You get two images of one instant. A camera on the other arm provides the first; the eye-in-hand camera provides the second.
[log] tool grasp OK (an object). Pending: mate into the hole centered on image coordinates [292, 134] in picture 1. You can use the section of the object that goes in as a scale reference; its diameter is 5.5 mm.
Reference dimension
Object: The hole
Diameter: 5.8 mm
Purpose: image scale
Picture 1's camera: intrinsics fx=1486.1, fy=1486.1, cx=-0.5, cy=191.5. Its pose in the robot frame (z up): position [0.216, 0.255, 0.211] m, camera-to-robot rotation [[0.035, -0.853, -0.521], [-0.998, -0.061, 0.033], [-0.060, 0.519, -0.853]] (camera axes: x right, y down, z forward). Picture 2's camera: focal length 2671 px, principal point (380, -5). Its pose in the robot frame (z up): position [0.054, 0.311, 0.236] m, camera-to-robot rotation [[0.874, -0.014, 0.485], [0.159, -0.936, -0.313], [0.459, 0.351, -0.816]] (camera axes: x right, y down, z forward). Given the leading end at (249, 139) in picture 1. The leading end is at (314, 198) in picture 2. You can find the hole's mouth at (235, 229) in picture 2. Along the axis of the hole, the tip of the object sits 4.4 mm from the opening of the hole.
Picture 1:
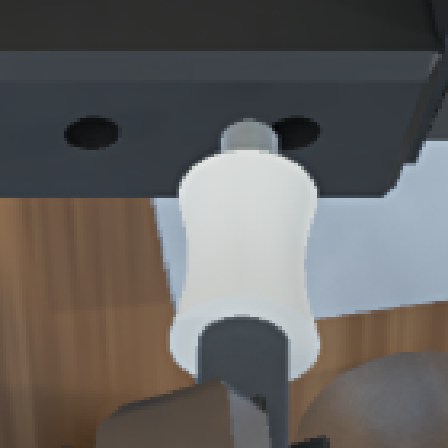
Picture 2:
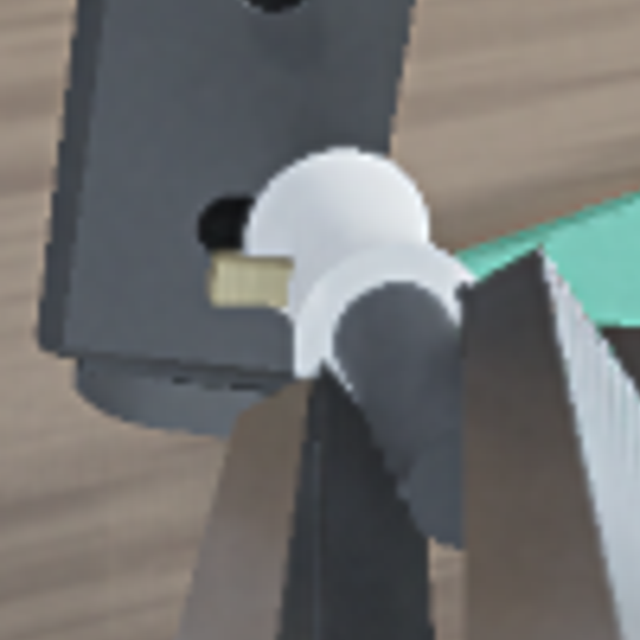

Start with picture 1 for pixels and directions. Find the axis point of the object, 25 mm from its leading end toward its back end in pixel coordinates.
(243, 337)
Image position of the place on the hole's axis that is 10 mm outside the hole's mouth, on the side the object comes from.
(303, 214)
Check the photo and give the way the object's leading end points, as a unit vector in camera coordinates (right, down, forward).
[0.13, -0.72, 0.68]
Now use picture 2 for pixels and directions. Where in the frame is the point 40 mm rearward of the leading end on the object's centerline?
(447, 435)
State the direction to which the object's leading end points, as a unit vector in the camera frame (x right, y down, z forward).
[-0.22, -0.28, 0.93]
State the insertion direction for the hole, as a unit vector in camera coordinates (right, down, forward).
[-0.06, -0.39, 0.92]
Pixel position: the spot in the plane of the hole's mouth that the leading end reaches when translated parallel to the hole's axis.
(312, 170)
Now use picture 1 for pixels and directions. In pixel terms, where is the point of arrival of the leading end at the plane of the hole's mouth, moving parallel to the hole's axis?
(244, 104)
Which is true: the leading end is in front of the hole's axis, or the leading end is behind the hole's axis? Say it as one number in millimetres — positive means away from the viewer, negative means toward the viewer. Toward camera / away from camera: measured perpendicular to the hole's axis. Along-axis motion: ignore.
-6.2
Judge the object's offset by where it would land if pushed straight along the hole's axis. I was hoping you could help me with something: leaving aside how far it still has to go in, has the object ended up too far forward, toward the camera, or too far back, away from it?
forward
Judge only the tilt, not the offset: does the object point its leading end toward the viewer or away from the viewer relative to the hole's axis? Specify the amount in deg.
Away, 9.9 degrees
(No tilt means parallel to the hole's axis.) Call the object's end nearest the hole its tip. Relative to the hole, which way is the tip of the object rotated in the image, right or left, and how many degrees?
Right, 5.6 degrees
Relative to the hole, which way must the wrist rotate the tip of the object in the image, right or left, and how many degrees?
Left, 5.6 degrees
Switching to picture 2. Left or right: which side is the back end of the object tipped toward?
Right
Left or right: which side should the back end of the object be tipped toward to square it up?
Left
